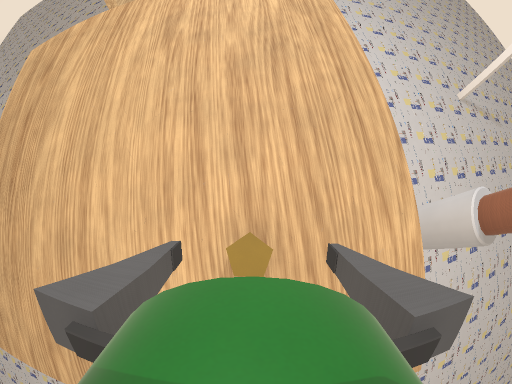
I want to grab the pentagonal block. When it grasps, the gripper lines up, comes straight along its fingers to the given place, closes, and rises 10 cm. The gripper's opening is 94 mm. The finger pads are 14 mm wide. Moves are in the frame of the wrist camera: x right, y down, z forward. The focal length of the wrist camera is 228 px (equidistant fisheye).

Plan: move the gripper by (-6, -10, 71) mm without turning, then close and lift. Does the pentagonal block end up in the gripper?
No

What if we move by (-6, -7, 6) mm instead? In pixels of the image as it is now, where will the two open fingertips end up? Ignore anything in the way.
(175, 238) and (316, 241)

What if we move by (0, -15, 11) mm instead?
(185, 224) and (323, 227)
